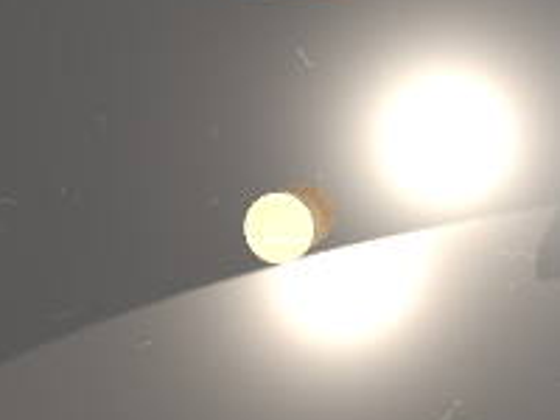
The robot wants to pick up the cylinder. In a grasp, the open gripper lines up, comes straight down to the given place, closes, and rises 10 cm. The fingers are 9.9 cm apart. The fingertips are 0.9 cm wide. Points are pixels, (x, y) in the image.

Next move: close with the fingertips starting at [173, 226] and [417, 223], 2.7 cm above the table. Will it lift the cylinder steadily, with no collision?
Yes
